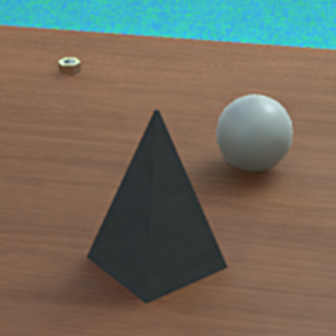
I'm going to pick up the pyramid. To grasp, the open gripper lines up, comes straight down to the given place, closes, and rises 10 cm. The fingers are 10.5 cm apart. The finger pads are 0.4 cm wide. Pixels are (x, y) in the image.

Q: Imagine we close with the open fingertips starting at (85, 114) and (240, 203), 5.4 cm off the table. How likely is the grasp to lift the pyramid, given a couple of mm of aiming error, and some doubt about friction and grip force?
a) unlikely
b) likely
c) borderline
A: b
